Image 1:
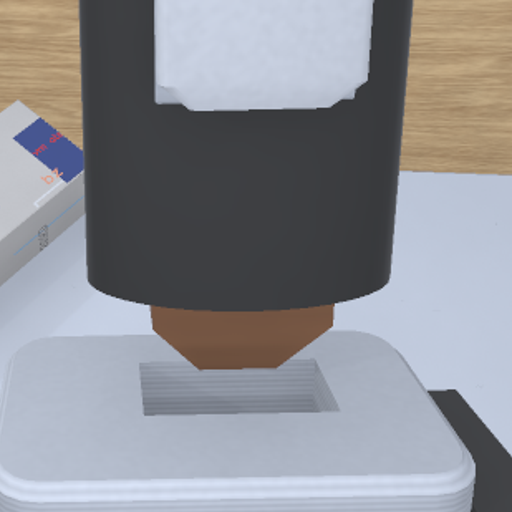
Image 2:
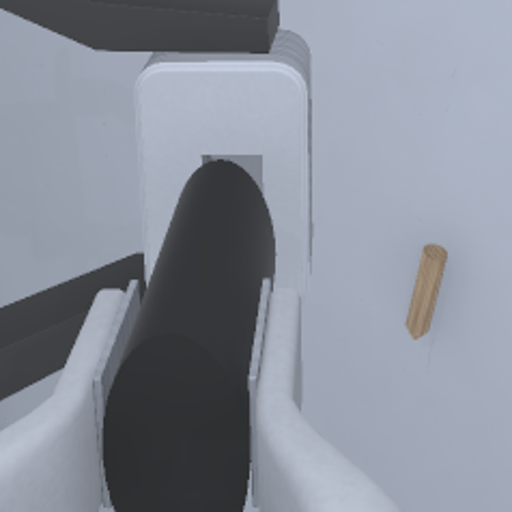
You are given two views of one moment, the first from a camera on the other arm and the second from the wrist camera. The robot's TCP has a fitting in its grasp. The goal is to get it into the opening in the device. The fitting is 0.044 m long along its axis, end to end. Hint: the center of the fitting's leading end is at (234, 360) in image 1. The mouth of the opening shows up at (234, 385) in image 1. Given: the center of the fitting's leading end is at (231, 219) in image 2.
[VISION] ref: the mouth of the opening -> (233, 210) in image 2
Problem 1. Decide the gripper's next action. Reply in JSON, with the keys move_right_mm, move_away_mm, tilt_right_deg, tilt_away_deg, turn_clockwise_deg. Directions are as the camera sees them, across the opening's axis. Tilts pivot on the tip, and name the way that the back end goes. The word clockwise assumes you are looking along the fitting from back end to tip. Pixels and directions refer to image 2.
{"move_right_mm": 0.0, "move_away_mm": 0.0, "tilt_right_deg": 0, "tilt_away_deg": 0, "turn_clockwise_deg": 0}
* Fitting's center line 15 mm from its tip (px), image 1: (238, 208)
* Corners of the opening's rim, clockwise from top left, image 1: (138, 362), (315, 359), (341, 411), (143, 415)
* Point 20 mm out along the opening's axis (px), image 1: (239, 184)
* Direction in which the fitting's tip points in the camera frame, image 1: [0.03, 0.96, 0.27]
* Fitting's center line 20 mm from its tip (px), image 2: (211, 305)
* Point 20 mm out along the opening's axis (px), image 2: (214, 291)
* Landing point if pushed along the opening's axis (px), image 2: (233, 210)
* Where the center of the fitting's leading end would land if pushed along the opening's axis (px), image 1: (234, 385)
